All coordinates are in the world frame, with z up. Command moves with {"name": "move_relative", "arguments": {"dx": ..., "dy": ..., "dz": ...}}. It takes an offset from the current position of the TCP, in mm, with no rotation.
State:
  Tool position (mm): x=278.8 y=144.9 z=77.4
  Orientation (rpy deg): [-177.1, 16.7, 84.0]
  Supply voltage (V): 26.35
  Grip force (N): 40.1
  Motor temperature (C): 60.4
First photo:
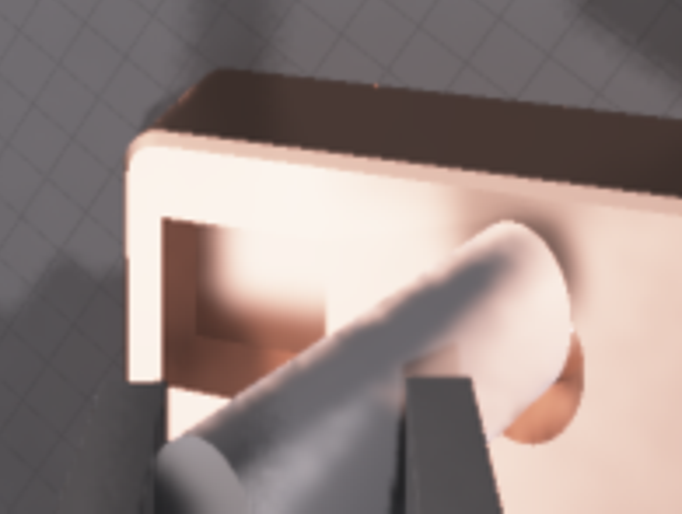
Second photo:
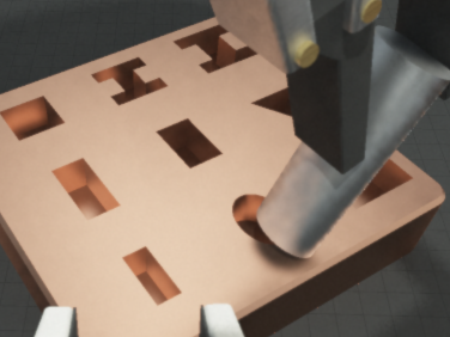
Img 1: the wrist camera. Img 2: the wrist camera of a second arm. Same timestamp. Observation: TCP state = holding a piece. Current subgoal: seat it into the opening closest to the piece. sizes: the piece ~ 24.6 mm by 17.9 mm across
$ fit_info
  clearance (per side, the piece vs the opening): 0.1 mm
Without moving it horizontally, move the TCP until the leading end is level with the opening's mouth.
{"name": "move_relative", "arguments": {"dx": 0.0, "dy": 0.0, "dz": -3.5}}

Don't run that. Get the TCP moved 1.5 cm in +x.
{"name": "move_relative", "arguments": {"dx": 15.0, "dy": 0.0, "dz": 0.0}}
